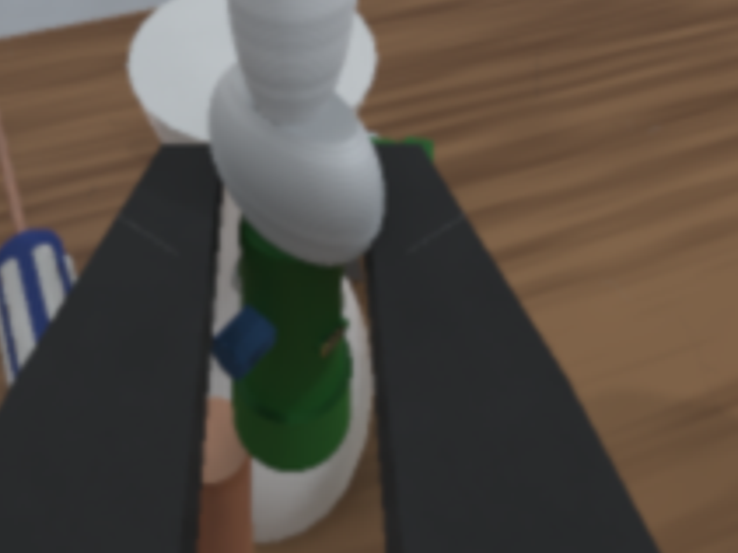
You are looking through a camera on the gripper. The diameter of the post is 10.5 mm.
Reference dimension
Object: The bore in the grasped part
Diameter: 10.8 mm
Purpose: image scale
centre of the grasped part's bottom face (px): (291, 409)
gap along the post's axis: 0.6 cm
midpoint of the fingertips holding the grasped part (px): (291, 168)
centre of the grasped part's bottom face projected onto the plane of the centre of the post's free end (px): (291, 440)
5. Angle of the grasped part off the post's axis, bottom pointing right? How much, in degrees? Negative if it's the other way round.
0
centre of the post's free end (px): (209, 438)
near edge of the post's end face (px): (209, 483)
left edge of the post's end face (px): (168, 440)
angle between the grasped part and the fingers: 90°
